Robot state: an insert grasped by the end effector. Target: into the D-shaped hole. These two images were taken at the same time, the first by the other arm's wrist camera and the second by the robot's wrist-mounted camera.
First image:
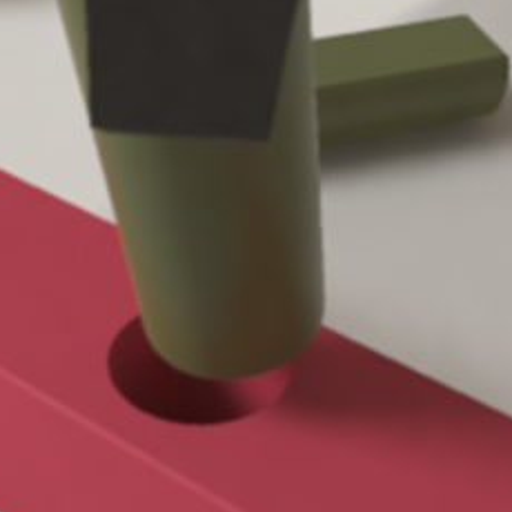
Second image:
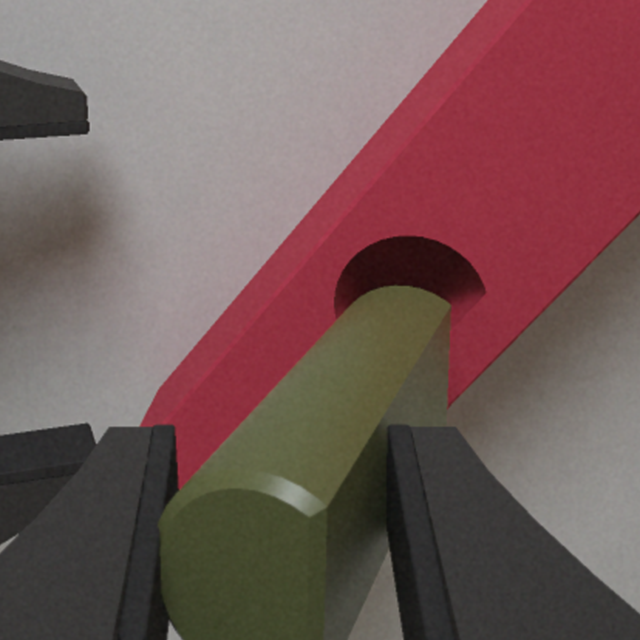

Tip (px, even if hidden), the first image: (234, 310)
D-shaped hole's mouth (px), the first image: (200, 358)
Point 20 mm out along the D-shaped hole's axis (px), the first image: (199, 223)
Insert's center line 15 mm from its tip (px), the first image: (220, 222)
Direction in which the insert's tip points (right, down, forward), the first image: [0.14, 0.54, 0.83]
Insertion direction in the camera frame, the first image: [0.02, 0.70, 0.72]
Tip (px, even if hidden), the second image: (407, 355)
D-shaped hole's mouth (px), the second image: (410, 307)
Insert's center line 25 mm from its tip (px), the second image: (362, 425)
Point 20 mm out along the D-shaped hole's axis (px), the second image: (407, 372)
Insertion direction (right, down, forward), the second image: [0.20, -0.24, 0.95]
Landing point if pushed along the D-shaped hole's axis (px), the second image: (408, 331)
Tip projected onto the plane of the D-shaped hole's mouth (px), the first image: (233, 359)
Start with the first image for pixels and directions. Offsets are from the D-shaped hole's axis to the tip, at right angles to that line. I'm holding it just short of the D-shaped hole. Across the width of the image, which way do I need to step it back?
To the left.
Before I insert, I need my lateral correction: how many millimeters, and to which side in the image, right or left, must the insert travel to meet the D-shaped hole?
4 mm, left
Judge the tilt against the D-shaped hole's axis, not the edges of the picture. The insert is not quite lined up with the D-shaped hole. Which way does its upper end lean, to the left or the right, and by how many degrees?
To the left, 7°
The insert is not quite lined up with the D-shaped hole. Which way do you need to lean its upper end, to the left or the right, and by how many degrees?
To the right, 7°
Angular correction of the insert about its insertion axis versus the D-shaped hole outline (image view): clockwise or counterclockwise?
clockwise
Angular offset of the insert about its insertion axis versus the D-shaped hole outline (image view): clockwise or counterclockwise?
counterclockwise
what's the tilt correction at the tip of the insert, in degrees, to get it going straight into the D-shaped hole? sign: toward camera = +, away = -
+11°
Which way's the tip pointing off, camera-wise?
Away from the camera.
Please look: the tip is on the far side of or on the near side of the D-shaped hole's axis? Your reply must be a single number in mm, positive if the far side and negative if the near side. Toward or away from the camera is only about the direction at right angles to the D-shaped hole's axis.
0
